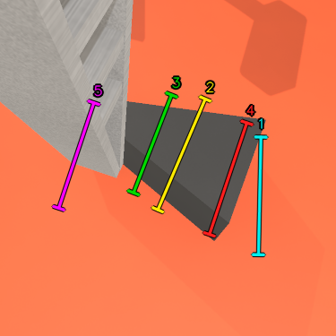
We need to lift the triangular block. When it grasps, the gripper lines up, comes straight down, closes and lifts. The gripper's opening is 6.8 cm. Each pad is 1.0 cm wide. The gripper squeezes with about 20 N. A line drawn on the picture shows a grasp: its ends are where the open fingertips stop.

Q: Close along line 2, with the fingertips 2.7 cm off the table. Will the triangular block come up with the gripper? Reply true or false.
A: true
